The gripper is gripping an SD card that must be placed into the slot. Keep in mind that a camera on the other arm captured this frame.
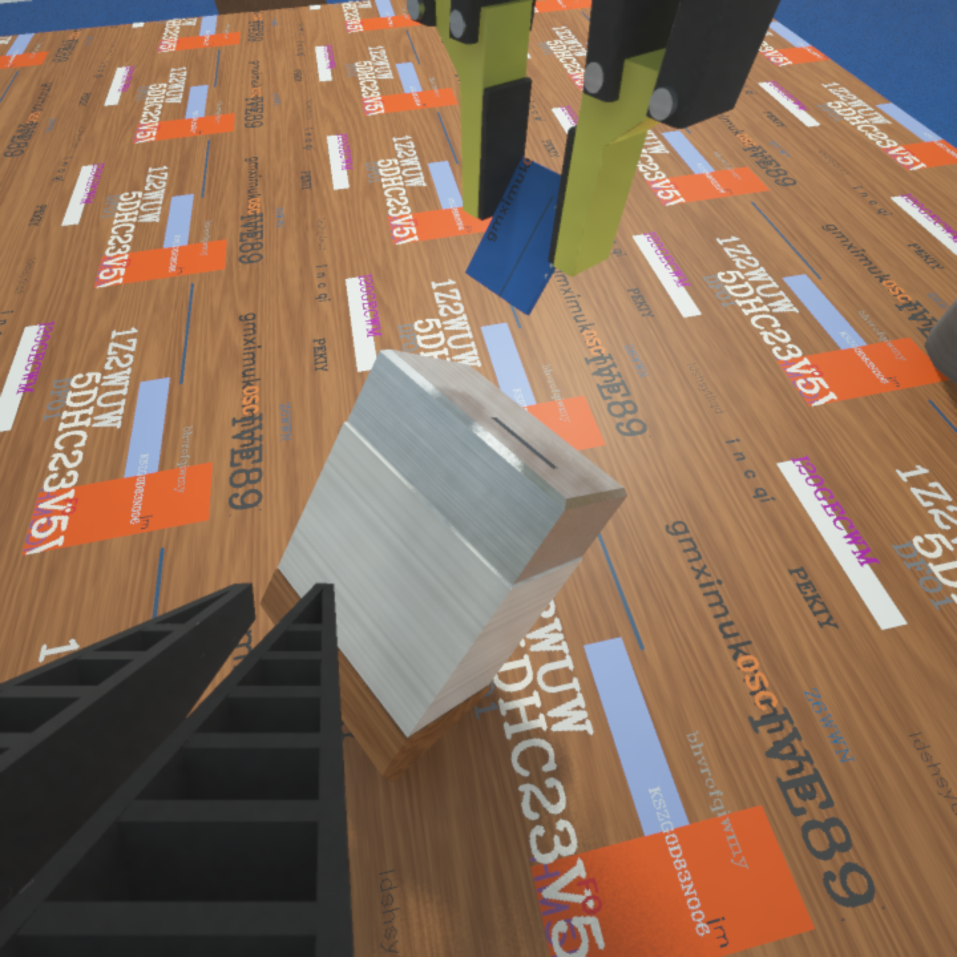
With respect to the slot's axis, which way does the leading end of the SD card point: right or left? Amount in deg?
0°
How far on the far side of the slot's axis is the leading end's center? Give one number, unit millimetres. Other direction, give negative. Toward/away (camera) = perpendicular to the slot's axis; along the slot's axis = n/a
5.4
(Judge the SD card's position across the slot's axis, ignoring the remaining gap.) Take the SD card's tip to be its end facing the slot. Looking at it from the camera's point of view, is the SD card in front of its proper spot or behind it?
behind
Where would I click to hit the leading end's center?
x=495, y=293
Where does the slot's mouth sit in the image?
x=523, y=442
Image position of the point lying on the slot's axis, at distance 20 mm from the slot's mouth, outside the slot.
x=560, y=381
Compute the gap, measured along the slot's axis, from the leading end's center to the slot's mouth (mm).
30.4 mm
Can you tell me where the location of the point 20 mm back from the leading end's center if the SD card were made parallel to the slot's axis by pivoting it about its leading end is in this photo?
x=534, y=221
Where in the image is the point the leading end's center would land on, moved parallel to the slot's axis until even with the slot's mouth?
x=445, y=390
